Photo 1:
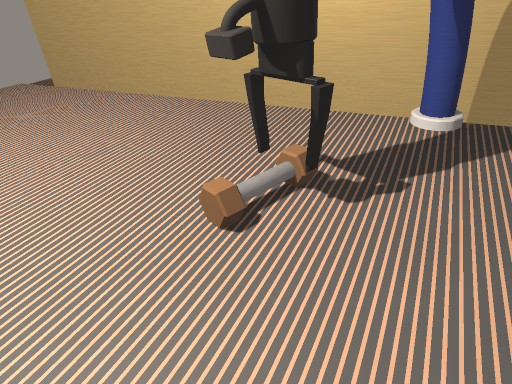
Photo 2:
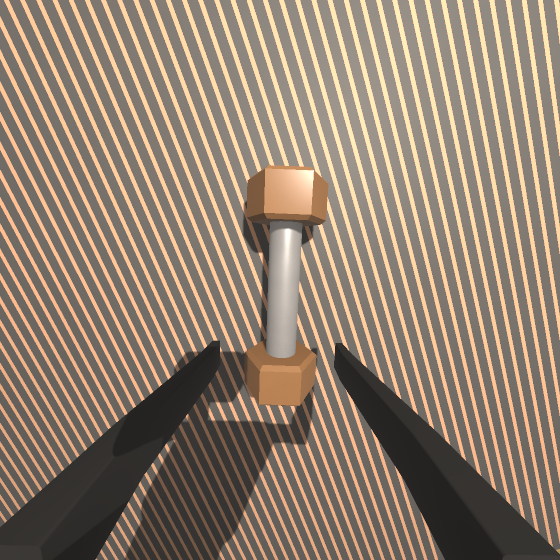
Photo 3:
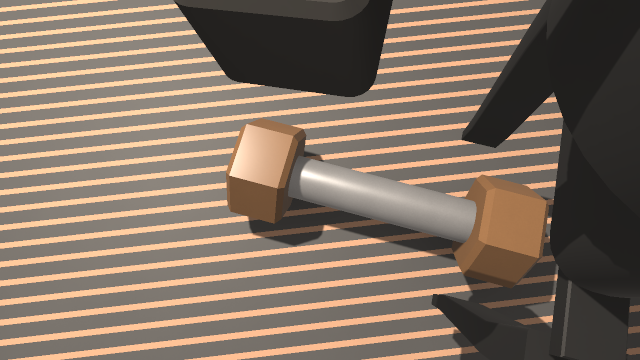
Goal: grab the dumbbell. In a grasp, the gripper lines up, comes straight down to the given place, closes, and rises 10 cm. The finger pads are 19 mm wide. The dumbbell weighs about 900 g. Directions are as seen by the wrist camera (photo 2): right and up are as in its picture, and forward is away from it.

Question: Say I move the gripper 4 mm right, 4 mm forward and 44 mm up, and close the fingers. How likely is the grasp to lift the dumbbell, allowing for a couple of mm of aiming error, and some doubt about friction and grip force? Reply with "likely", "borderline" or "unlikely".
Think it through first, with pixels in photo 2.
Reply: Open fingertips: (226, 290) and (338, 293)
Their height above the table: 33 mm
Way in: clear.
The fingers overlap it by 4 mm from their tips.
They meet a corner or a slope.
That's too steep for friction to hold.
Answer: unlikely

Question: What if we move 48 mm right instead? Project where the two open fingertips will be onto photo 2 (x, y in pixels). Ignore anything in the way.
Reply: (287, 352) and (402, 355)
